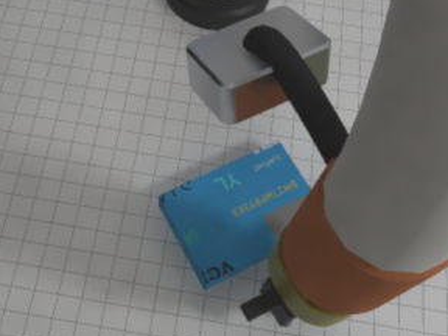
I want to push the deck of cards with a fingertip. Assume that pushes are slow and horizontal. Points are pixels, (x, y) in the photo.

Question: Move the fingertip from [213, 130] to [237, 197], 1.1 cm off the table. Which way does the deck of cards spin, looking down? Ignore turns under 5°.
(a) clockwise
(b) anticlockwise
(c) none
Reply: c
